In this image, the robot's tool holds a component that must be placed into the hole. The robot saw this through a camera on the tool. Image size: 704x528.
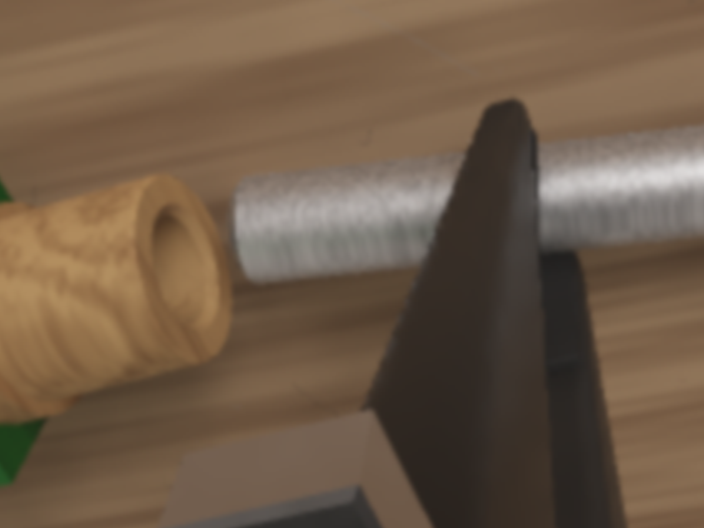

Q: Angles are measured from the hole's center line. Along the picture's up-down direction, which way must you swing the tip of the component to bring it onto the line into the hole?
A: Downward

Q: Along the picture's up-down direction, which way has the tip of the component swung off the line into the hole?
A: Upward

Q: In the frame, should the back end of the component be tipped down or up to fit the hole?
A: up

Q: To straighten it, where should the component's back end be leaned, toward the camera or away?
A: It should be leaned toward the camera.

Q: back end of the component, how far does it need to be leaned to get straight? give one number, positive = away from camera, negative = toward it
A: -5°

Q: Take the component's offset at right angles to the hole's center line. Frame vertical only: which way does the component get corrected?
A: Toward the bottom

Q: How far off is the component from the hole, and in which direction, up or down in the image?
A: 2.9 mm up

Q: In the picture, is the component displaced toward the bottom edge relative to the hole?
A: No

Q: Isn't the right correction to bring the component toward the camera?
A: Yes

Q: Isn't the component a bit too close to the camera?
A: No
